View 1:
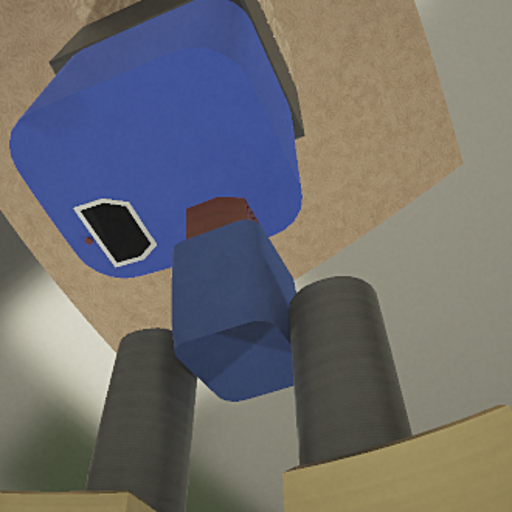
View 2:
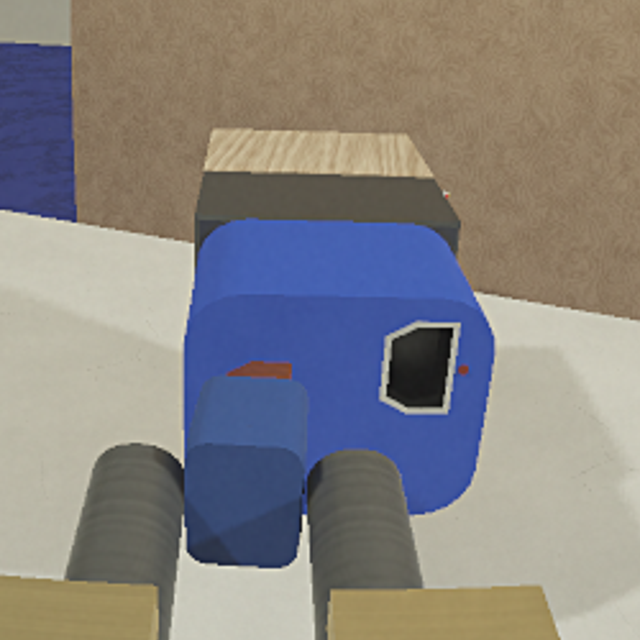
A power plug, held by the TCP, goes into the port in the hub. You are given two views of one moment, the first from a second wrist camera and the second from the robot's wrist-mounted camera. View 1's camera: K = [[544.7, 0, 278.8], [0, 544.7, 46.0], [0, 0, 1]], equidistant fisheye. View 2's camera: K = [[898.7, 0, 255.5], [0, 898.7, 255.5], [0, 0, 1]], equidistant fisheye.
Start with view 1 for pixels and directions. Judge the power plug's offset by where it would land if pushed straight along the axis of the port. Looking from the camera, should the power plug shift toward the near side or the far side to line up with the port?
Far side
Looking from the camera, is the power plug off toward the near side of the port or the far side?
Near side
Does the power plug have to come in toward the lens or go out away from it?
out
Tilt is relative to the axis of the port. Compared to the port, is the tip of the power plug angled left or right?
Left.
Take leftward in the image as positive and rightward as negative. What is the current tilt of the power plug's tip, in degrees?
6°
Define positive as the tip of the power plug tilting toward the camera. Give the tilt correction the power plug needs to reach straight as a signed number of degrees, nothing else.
-2
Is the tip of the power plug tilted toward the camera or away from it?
toward
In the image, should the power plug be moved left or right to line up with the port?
Left
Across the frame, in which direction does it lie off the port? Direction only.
right
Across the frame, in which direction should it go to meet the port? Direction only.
left
